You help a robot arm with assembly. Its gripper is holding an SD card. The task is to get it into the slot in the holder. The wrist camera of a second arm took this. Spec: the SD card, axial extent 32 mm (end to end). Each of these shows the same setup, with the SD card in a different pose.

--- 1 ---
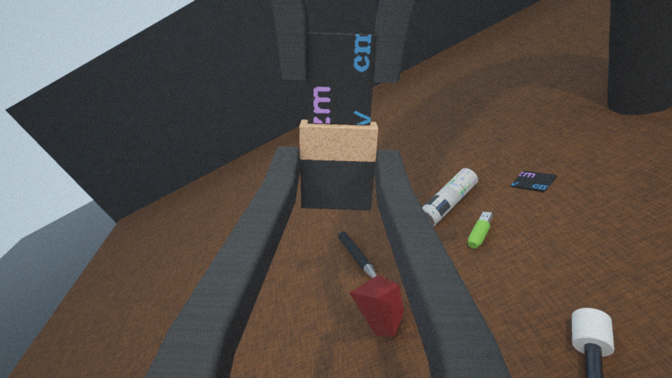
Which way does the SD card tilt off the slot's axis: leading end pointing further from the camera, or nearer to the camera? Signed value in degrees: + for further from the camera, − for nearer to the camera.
0
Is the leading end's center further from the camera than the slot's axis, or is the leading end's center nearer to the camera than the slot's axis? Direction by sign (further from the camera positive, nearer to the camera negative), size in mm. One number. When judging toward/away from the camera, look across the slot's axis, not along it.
0.0
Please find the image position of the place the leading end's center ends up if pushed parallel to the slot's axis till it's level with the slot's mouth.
(338, 123)
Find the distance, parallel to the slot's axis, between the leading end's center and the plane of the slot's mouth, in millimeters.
0.2 mm

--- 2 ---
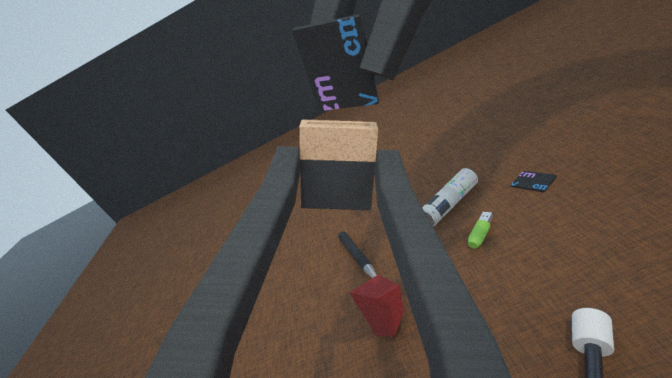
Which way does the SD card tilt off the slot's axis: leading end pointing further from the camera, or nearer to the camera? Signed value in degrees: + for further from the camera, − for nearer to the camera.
13
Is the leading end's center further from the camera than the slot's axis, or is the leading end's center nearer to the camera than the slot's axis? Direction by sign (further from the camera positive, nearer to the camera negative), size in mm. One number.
2.8
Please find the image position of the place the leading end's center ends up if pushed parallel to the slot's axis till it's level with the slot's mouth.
(347, 121)
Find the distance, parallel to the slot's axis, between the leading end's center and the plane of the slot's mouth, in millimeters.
6.1 mm

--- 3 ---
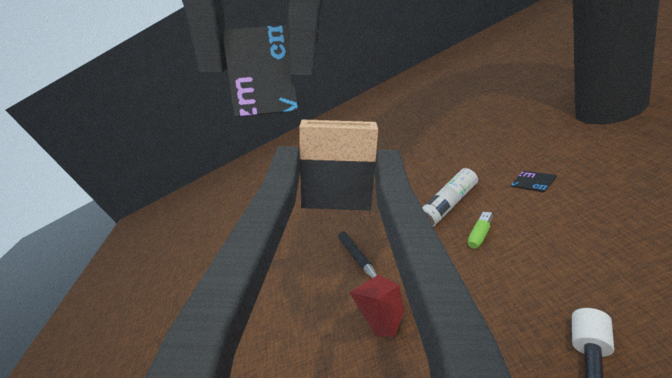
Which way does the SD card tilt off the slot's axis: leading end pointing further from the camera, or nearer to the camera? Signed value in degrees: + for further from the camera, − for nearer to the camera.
-24
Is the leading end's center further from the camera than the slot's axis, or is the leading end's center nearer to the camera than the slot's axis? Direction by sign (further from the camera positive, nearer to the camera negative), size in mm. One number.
2.9
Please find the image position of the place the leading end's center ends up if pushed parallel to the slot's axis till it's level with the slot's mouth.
(266, 121)
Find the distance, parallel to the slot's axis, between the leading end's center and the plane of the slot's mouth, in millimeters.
3.0 mm

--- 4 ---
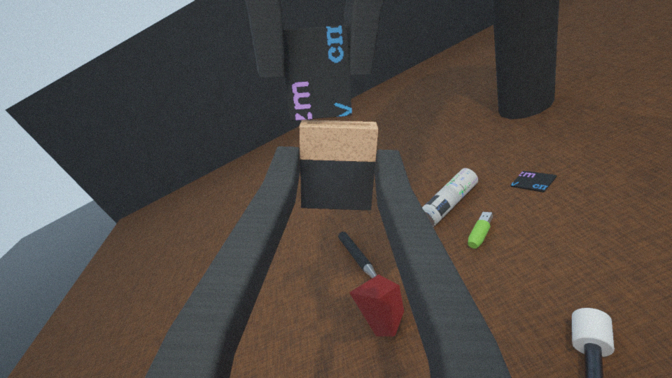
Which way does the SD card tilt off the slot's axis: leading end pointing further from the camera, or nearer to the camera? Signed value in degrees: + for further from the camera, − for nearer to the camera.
-8
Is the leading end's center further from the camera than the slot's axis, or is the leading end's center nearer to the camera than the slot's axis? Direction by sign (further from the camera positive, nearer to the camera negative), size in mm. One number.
1.4
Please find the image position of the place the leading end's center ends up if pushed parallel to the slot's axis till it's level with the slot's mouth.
(321, 122)
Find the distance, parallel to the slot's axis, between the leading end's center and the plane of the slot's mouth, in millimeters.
1.7 mm

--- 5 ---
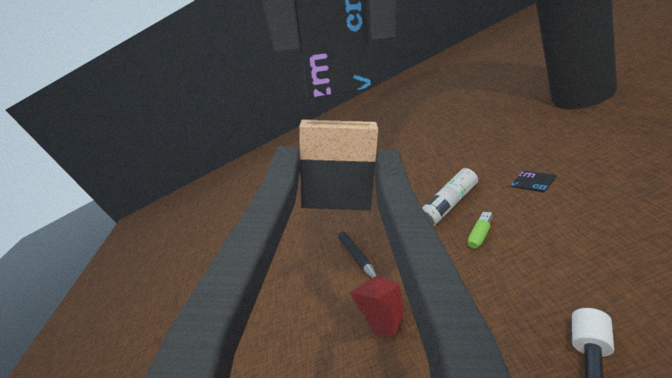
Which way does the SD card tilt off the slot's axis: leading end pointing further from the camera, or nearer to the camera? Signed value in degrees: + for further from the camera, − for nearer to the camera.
-3
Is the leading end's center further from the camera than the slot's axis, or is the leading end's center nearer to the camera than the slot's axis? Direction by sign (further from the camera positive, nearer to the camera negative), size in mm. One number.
-3.0
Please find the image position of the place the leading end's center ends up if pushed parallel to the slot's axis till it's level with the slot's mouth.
(338, 126)
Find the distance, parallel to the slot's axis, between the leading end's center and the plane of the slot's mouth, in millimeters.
12.7 mm

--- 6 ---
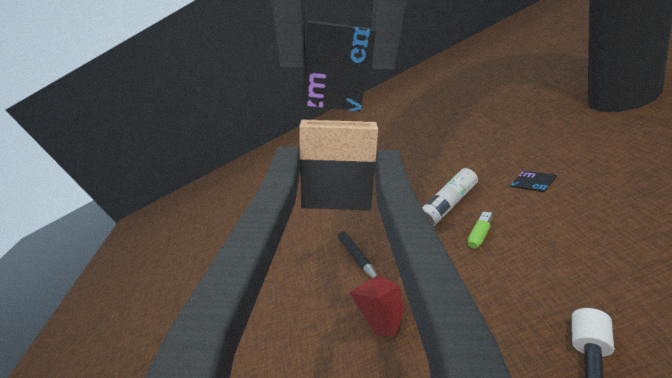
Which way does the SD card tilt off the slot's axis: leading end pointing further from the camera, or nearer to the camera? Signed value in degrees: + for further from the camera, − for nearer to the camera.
11
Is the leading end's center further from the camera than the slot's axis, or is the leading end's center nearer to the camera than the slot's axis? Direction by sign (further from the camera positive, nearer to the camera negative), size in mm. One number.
10.7
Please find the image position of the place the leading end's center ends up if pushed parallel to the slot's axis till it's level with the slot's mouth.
(331, 115)
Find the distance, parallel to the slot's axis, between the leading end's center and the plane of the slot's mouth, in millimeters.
3.3 mm

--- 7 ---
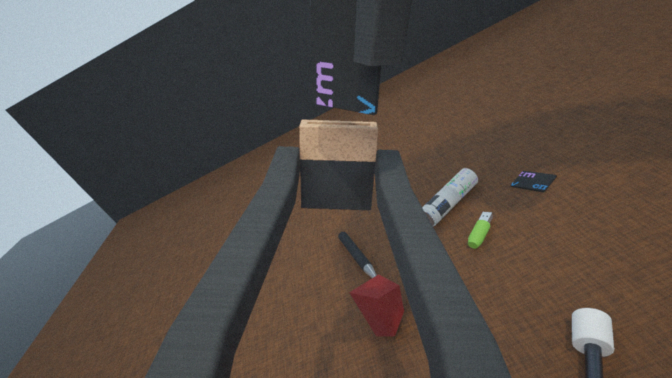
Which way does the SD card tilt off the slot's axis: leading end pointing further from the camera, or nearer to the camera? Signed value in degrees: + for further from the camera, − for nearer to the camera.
0
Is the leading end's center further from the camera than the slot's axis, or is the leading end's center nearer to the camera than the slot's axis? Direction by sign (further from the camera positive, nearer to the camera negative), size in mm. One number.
-18.3
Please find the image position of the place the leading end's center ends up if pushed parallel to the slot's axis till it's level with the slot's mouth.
(341, 140)
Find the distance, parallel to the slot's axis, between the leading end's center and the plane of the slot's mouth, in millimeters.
11.1 mm

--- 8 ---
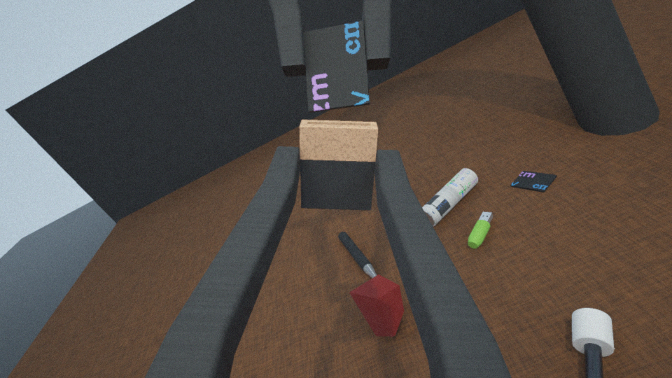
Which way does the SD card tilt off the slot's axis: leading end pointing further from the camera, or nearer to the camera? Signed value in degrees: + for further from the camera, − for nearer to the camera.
-32
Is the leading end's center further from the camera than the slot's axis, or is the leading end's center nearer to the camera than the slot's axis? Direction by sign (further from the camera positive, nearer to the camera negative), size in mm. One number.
2.3
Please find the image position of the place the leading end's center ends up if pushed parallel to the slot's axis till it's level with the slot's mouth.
(338, 121)
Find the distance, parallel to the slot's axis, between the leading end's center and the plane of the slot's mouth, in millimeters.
5.5 mm
